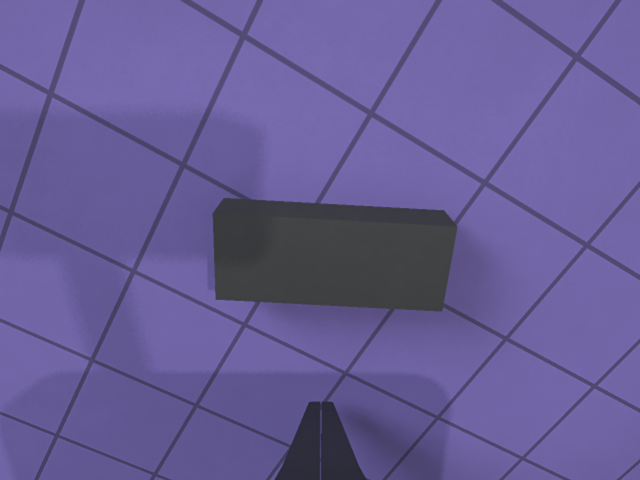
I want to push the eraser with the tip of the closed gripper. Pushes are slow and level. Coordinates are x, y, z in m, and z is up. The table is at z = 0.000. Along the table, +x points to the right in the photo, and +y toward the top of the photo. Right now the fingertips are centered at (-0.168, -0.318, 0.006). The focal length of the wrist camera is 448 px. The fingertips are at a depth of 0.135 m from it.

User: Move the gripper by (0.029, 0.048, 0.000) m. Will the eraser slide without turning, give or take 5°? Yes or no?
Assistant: No
